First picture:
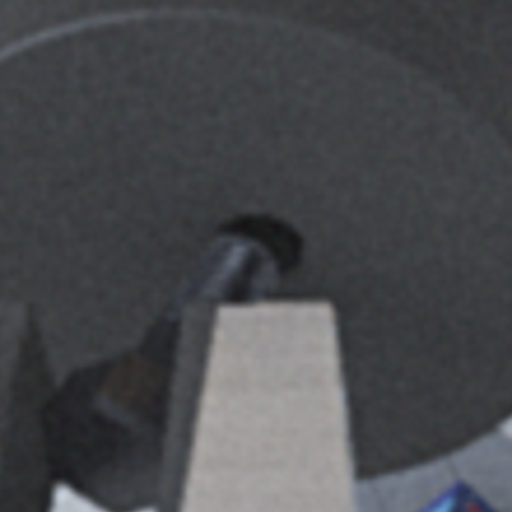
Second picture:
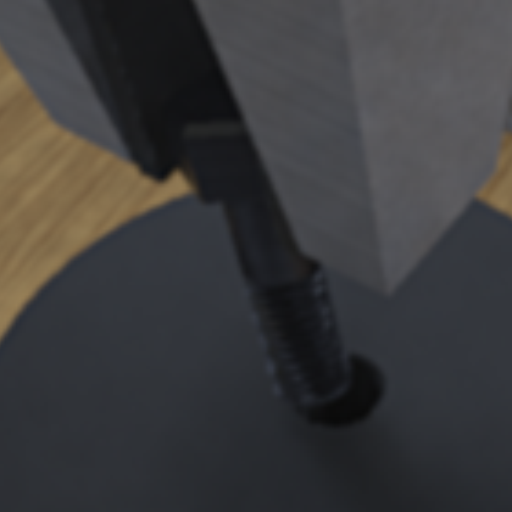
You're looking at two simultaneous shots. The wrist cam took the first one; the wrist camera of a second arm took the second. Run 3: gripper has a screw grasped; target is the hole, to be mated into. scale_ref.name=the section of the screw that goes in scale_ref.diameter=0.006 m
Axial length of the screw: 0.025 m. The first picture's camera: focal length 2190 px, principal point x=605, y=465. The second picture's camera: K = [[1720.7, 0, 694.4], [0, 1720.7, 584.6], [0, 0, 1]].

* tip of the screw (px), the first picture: x=242, y=268
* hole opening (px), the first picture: x=260, y=248
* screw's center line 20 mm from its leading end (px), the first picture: x=132, y=424
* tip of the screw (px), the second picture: x=314, y=385
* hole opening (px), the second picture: x=339, y=389
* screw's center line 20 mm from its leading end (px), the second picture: x=250, y=153
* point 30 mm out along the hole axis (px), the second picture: x=254, y=107
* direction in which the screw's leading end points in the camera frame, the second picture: [0.07, 0.73, 0.68]
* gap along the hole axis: 1.0 mm
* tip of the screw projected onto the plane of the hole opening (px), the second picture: x=316, y=392
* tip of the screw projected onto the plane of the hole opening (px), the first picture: x=244, y=259
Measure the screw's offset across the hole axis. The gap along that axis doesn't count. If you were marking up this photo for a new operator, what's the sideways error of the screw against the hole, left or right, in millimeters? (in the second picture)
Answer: Left, 1.7 mm
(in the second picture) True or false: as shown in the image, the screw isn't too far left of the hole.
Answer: False
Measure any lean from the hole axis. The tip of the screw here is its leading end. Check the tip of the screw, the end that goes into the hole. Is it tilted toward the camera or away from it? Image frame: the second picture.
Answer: Toward the camera
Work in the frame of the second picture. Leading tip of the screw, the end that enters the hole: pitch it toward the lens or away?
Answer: Away
